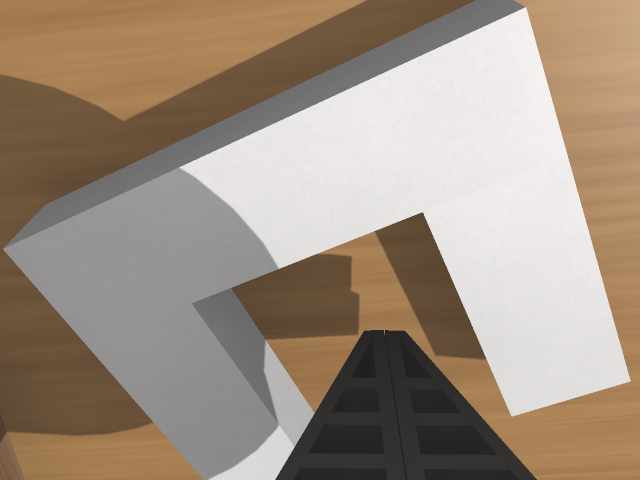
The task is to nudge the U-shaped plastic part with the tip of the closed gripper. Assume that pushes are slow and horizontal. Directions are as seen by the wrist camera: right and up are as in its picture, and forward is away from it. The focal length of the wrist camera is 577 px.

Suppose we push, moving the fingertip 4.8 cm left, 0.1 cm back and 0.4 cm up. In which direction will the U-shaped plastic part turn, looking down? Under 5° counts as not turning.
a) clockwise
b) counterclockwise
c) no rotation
a

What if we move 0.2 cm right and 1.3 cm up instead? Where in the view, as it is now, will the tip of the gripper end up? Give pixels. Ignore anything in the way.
(393, 289)

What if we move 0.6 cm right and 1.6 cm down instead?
(413, 431)
